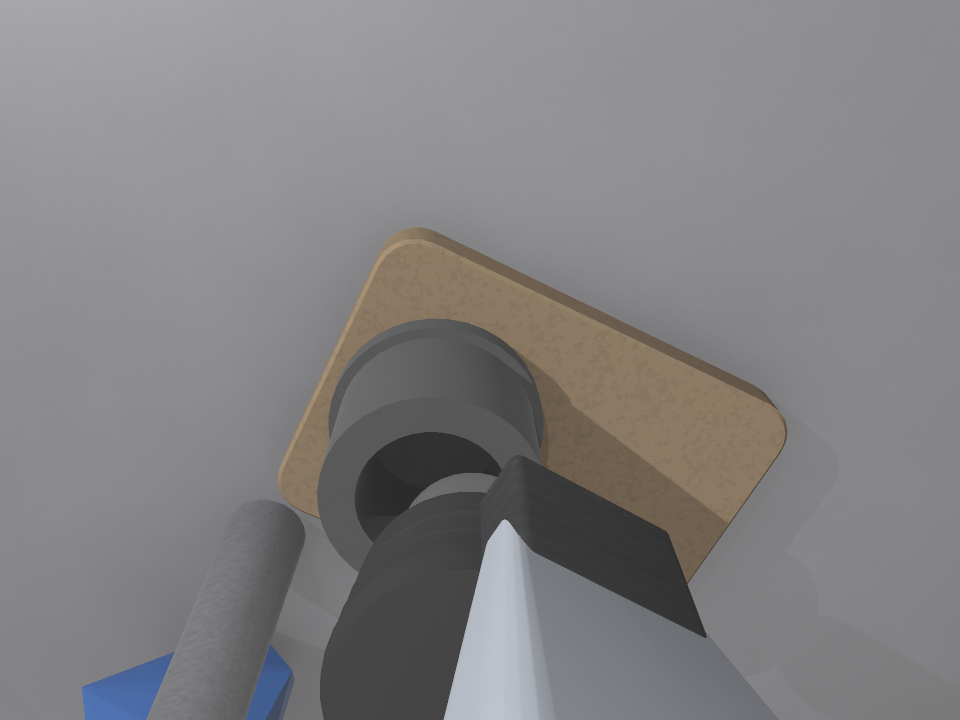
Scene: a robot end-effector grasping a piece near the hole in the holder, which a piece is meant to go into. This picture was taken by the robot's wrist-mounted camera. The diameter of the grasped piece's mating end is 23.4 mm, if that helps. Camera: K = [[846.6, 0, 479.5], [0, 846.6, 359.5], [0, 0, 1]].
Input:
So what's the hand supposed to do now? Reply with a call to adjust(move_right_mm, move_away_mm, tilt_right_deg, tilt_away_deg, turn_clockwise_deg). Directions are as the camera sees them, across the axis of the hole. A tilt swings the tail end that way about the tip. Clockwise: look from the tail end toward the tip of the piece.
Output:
adjust(-6.6, -1.2, 2, 18, 0)
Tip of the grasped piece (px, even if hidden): (471, 542)
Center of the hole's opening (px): (432, 501)
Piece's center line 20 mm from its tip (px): (469, 585)
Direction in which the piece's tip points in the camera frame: [0.00, -0.08, 1.00]
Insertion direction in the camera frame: [-0.02, -0.37, 0.93]
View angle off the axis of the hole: 32°

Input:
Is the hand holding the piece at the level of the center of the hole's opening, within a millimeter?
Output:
No
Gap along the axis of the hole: 10.5 mm
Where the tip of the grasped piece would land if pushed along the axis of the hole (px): (471, 507)
